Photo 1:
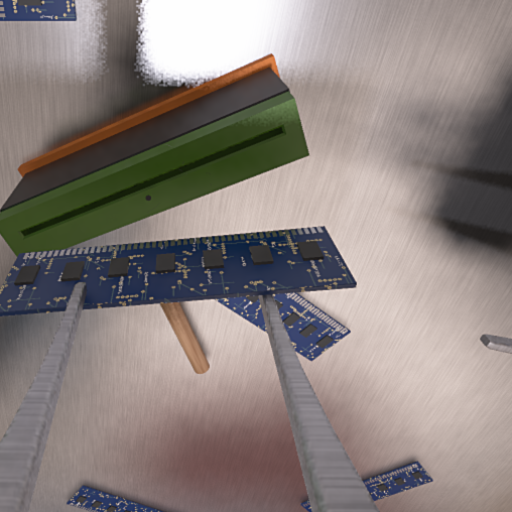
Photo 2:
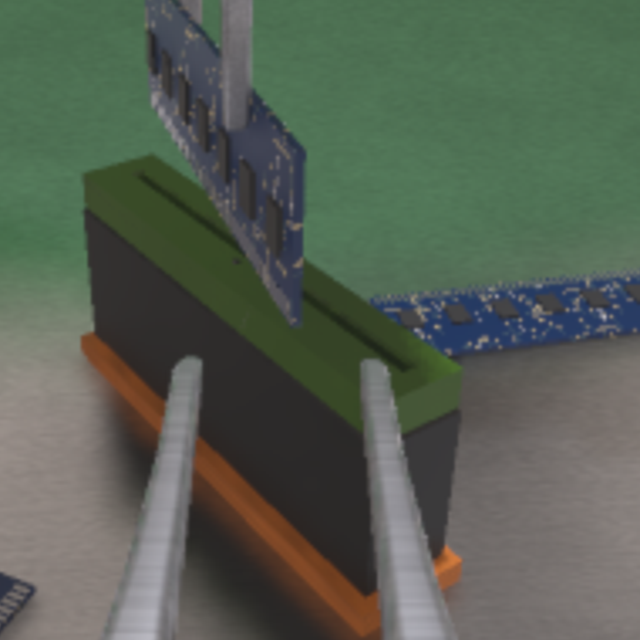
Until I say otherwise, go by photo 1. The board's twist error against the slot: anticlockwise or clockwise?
The twist error is clockwise.
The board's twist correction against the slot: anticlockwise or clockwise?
The twist correction is anticlockwise.
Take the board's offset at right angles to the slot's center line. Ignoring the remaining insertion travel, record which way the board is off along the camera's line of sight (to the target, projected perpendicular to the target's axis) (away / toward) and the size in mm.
Away, 9.5 mm
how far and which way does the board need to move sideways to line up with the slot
10.0 mm left
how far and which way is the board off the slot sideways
10.0 mm right
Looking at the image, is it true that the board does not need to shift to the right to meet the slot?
Yes
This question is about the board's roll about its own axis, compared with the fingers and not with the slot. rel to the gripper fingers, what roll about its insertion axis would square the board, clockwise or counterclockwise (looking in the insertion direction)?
clockwise
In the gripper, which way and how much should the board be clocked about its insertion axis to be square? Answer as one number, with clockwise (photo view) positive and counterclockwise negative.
6.5°
